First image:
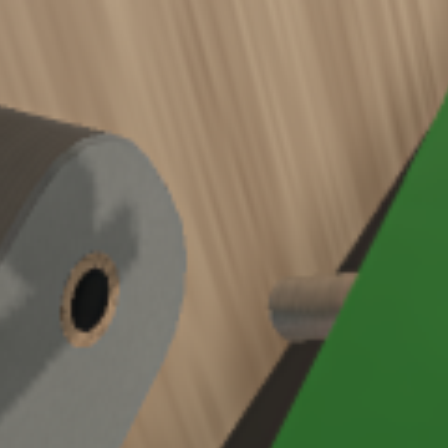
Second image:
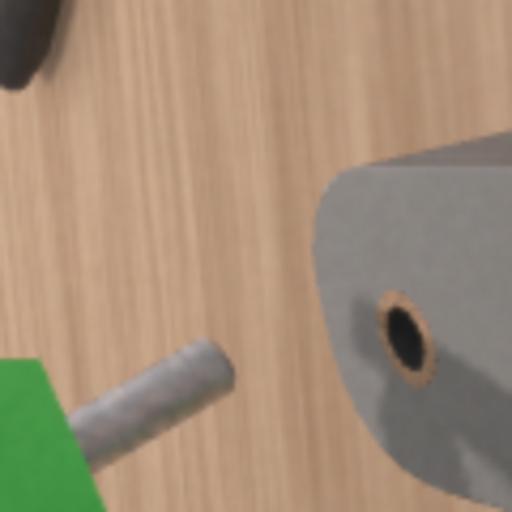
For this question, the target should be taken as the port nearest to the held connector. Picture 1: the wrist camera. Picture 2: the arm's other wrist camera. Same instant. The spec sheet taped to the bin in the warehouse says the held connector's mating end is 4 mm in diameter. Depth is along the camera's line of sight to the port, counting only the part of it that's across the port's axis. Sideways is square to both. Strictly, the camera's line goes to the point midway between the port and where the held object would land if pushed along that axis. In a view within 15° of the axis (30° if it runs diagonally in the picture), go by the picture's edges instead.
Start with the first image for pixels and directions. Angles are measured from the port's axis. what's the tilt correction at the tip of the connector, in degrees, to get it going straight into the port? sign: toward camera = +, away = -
+12°
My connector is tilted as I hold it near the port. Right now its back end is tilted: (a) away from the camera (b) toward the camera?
b
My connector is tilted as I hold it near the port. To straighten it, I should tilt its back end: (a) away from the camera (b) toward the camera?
a
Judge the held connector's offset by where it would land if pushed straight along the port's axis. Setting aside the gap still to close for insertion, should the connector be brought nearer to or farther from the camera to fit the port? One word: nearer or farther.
nearer
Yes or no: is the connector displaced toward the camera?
No
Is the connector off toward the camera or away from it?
away
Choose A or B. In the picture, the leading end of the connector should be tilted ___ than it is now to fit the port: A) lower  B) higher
B
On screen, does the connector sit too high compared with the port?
Yes
